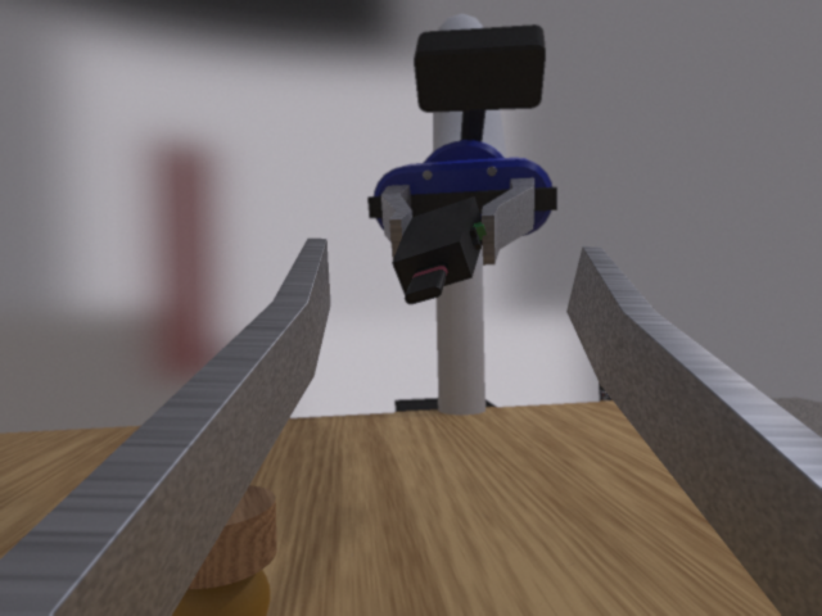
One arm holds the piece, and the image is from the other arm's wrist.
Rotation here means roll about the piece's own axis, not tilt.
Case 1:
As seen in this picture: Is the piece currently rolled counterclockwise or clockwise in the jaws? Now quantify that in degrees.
16° counterclockwise
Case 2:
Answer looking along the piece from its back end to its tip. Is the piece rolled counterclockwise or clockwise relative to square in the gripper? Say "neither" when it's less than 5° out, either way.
Clockwise
